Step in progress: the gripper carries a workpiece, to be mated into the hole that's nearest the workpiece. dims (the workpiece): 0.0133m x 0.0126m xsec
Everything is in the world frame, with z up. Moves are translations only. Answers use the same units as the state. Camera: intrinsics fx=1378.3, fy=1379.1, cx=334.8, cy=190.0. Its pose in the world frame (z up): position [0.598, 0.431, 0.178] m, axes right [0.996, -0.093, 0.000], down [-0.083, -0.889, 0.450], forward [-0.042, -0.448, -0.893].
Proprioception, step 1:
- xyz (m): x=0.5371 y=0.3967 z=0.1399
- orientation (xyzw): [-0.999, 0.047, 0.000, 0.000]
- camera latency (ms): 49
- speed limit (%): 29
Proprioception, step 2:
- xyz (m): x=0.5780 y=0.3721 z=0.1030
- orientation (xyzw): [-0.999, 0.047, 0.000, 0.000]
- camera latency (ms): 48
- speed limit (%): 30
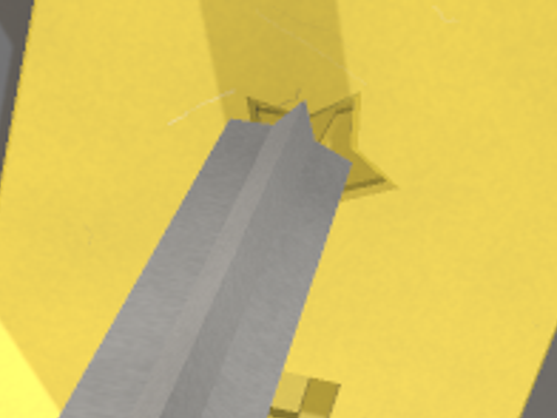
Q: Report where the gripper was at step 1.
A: x=0.5371 y=0.3967 z=0.1399
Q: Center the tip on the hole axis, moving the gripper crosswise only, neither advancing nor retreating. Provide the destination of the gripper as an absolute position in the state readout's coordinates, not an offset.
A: x=0.5801 y=0.3696 z=0.1030
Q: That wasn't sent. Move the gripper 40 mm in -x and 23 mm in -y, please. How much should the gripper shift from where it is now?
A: x=-0.0400 y=-0.0230 z=0.0000
